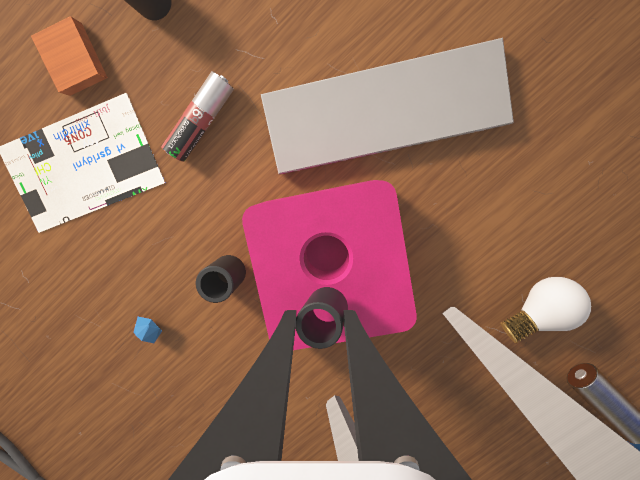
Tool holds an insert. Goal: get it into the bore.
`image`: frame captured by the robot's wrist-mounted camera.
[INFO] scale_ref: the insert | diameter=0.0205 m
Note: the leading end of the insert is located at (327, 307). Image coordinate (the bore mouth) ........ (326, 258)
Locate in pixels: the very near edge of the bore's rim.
(328, 236)

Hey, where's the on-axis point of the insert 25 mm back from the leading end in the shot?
(320, 323)

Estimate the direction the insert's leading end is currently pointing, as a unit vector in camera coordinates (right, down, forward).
[0.15, -0.10, 0.98]

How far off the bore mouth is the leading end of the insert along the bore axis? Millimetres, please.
Unclear when looking along the axis: roughly 0 to 19 mm. A side view would help.

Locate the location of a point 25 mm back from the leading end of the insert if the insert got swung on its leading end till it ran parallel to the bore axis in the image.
(326, 326)

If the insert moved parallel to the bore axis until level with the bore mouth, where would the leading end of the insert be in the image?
(327, 300)

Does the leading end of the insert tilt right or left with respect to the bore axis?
Right

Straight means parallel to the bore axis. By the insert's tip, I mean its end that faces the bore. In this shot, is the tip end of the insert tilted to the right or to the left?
It's tilted to the right.

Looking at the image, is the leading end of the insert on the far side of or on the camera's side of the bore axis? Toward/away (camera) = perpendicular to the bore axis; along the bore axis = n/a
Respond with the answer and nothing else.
Far side

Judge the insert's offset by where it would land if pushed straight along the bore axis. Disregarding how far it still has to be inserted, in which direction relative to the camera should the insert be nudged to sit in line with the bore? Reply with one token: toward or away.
toward

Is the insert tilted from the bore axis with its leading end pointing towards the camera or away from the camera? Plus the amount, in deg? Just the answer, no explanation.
Away, 3°

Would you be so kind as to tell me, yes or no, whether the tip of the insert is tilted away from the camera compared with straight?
Yes
